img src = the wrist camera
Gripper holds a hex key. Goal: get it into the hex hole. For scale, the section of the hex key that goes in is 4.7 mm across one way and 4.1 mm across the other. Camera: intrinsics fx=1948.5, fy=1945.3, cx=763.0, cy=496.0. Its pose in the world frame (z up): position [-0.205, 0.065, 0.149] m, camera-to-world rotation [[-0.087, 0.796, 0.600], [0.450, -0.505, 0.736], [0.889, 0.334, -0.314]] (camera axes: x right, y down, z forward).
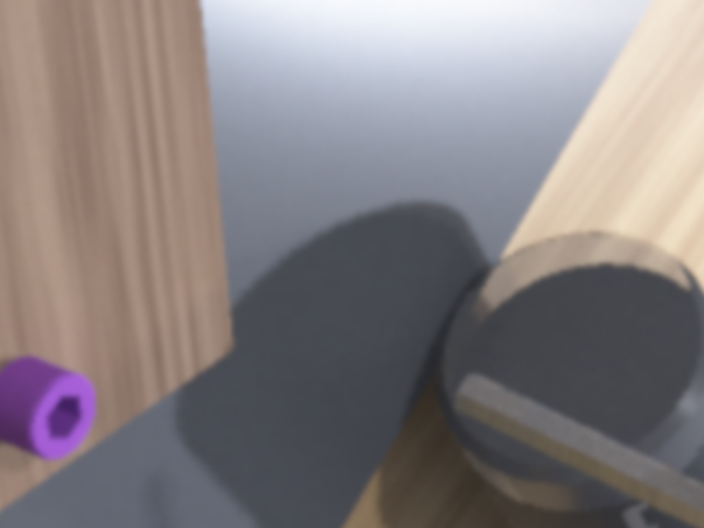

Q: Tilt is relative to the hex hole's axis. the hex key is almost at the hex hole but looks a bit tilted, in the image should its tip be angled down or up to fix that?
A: its tip should be angled down.

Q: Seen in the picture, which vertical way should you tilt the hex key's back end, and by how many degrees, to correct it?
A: Up, 5°

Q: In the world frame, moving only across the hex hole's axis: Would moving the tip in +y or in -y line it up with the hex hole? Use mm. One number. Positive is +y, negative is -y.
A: -20.9

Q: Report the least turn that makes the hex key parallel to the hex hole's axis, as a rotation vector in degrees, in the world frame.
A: [3, -9, 0]

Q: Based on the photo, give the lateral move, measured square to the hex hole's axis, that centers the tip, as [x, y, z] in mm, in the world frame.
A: [6.8, -20.9, 0.0]

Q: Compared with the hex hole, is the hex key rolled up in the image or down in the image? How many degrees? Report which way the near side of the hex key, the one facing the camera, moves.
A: Can't tell exactly from this view: somewhere between 26 deg up and 4 deg down. A closer look or another angle would help.

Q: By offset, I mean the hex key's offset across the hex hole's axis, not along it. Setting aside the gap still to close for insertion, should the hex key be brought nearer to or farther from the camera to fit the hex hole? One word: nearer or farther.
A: nearer

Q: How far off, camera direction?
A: 10.9 mm too far from the camera.

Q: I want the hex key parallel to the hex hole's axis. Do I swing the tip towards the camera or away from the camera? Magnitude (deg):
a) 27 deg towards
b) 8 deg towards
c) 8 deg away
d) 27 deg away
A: c

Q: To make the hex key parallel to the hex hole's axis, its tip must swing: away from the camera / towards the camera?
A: Away
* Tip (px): (464,390)
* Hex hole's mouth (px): (64,418)
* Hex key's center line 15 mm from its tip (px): (581,447)
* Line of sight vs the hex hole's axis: 53 deg
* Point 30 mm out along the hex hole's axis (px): (283,508)
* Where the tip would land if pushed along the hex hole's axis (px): (185,285)
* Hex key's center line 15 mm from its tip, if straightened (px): (580,434)
